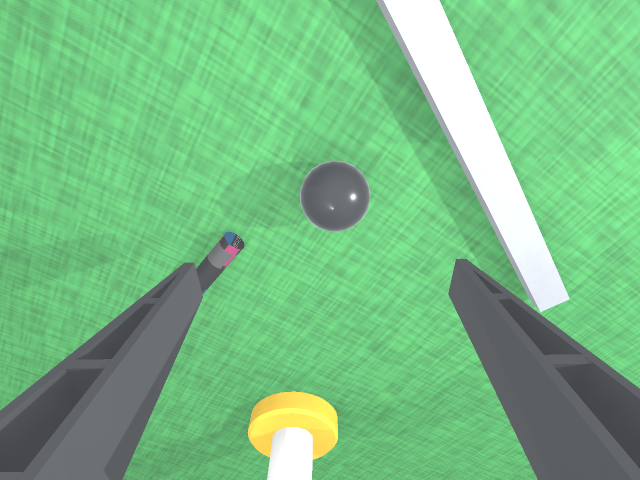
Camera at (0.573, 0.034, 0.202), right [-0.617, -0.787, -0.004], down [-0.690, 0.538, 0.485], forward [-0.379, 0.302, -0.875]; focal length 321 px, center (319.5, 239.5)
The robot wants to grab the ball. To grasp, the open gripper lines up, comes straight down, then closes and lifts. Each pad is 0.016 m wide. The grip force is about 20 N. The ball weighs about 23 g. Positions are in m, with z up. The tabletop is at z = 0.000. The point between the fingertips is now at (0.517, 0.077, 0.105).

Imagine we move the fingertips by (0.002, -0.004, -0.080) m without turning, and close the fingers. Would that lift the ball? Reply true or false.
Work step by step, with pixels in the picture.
Open fingertips: (246, 193) and (408, 190)
Their height above the table: 0.025 m
Way in: clear.
The fingers overlap it by 0.017 m from their tips.
Width at the pads: 0.040 m
Once gripped, the pads press on it about 10° from head-on.
Weight: about 23 g
Center of mass: (334, 196), 0.005 m horizontally from the middle of where it's gripped
The pads can hold that.
Answer: true
